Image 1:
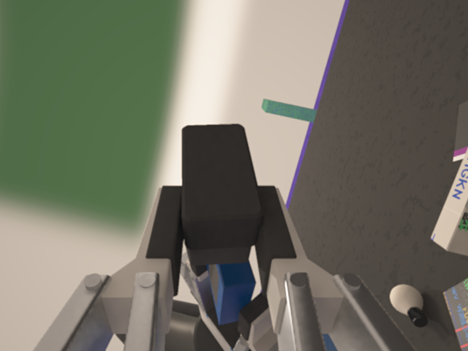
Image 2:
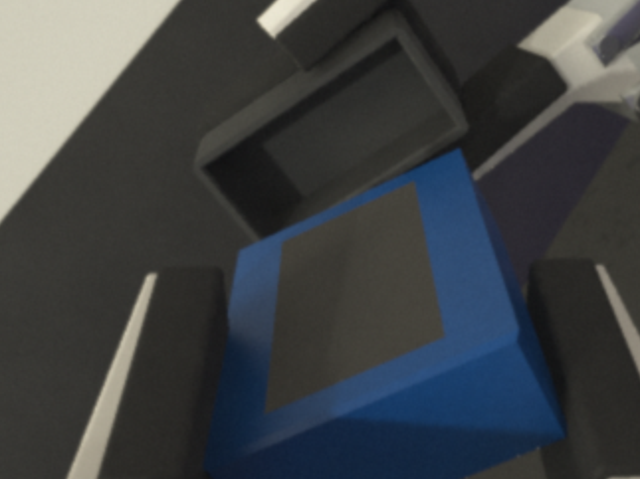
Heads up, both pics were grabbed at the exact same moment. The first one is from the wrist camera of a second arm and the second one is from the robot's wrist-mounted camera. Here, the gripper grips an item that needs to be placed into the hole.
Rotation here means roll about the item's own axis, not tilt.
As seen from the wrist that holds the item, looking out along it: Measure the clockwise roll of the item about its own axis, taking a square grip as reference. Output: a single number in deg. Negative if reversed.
-26
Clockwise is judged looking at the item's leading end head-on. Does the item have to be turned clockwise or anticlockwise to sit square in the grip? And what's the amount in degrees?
26° anticlockwise
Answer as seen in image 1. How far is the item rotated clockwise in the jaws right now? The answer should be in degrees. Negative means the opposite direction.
+26
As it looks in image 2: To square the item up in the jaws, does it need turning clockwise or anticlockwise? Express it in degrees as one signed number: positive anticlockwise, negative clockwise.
-26
